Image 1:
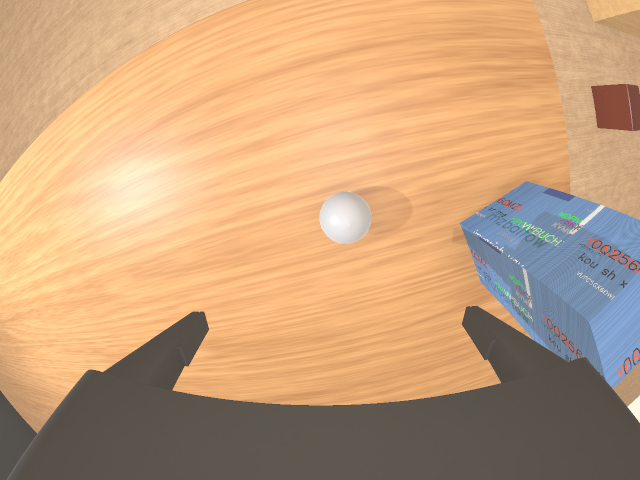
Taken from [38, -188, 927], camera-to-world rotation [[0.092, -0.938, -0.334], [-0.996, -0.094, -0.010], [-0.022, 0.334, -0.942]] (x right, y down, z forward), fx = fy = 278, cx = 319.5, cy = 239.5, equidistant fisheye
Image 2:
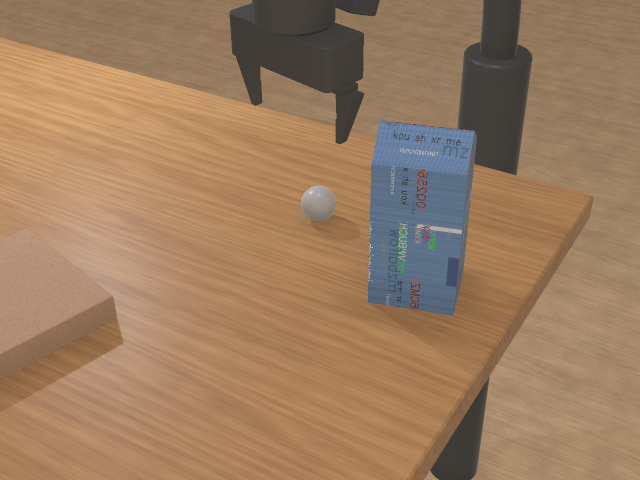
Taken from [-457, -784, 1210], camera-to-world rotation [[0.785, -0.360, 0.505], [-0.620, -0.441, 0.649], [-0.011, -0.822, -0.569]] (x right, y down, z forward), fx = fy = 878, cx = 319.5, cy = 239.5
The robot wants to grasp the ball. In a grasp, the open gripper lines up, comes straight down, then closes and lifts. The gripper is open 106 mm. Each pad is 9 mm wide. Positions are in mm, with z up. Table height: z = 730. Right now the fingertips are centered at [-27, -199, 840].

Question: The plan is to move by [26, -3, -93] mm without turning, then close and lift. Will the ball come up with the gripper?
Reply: Yes

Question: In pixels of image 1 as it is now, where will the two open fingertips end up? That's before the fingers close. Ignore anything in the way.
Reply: [262, 207] and [417, 204]

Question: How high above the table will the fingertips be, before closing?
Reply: 16 mm
